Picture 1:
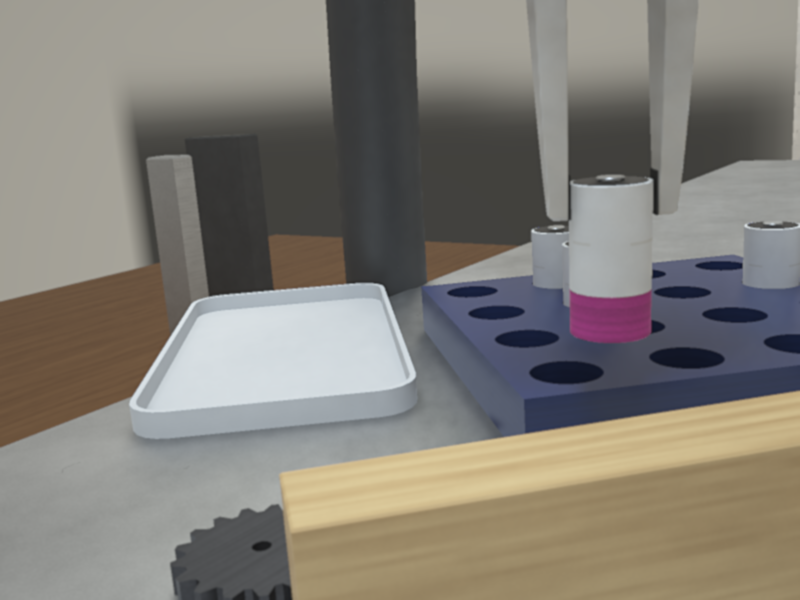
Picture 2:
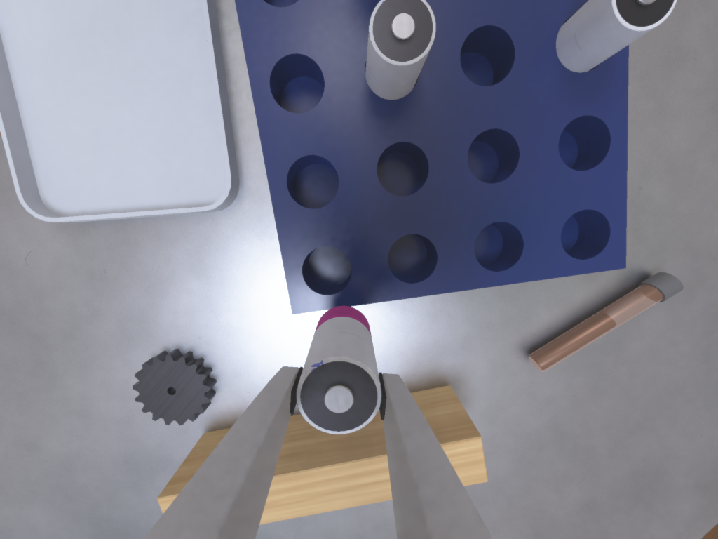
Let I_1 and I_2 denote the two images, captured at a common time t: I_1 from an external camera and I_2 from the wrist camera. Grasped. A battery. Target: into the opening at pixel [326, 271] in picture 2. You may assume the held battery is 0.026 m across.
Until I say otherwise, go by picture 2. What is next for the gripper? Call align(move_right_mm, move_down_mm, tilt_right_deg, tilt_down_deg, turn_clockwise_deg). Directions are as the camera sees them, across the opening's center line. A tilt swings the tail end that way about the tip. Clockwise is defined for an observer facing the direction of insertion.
align(-9.5, -25.8, 0, -1, 0)
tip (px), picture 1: (610, 331)
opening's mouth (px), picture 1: (566, 372)
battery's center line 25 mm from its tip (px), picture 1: (610, 257)
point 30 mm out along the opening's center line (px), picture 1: (564, 292)
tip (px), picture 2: (343, 331)
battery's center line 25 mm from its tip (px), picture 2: (341, 356)
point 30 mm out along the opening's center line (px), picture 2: (320, 282)
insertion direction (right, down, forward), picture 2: [-0.01, -0.15, 0.99]
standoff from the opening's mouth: 22 mm
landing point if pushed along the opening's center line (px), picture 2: (344, 316)
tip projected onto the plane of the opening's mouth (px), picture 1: (610, 394)
